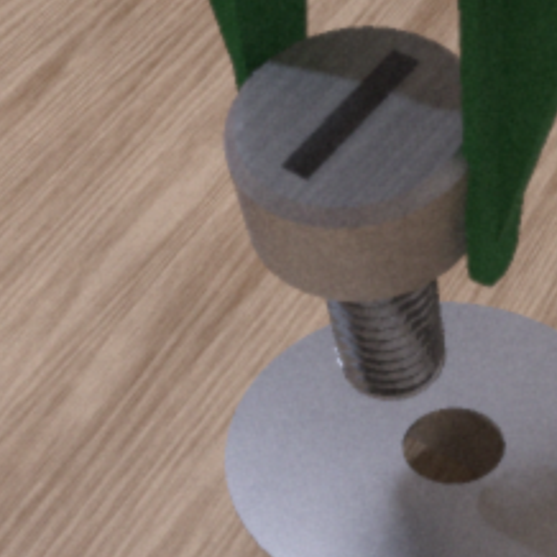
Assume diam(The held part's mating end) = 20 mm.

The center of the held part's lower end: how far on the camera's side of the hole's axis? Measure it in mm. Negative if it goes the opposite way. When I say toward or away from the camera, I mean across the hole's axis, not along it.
3.7

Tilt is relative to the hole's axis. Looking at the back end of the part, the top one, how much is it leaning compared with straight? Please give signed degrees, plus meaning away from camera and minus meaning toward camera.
-12°

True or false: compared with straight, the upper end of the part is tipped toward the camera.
True

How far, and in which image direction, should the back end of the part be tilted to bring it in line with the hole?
3° to the right

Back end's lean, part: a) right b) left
b

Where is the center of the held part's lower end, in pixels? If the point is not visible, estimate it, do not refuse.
[393, 359]

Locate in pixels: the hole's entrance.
[453, 445]

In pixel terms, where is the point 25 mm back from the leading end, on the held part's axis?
[378, 274]

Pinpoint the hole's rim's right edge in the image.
[505, 442]

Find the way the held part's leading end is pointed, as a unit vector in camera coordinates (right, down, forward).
[0.13, 0.43, 0.89]

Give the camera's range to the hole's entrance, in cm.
26.2 cm

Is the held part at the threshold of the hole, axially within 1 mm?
no

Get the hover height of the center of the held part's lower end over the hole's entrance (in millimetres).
28.6

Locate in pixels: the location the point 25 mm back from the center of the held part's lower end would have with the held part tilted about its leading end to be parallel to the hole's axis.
[385, 252]

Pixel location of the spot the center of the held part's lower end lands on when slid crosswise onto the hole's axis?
[451, 341]

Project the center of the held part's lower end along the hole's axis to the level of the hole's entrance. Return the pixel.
[399, 461]

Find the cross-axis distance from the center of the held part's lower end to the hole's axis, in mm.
11.7
